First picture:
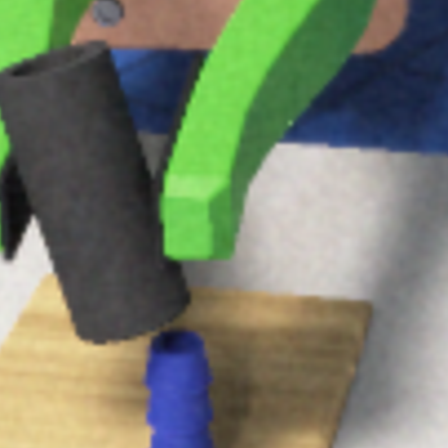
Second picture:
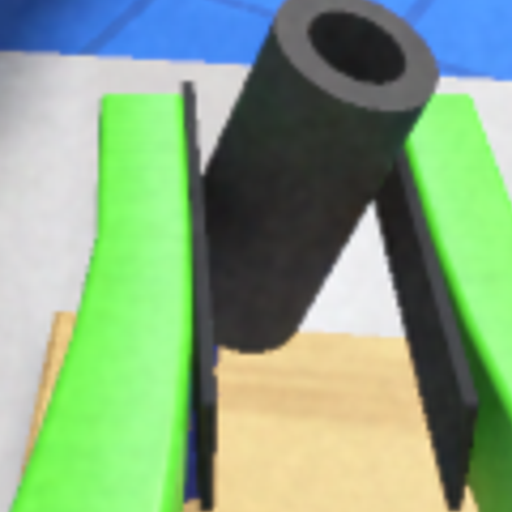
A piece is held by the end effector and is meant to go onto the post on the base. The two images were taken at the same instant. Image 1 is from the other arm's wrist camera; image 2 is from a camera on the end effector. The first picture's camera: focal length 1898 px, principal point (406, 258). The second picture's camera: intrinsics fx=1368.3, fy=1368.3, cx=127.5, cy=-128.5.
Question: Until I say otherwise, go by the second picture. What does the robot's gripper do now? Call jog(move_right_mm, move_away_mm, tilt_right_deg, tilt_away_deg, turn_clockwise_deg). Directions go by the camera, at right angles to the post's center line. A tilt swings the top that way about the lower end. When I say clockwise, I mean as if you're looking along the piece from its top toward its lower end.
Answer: jog(-4.4, -0.1, -17, 7, 0)
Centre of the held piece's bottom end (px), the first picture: (134, 317)
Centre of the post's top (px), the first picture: (176, 342)
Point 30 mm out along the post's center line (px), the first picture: (163, 82)
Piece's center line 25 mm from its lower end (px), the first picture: (59, 96)
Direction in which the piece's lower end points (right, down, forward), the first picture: [0.26, 0.91, 0.33]
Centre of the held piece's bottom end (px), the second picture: (231, 290)
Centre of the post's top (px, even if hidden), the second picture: (179, 313)
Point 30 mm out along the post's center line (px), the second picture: (186, 16)
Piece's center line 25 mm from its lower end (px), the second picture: (339, 81)
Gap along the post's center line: 0.0028 m
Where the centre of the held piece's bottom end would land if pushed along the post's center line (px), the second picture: (230, 315)
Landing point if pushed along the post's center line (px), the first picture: (136, 340)
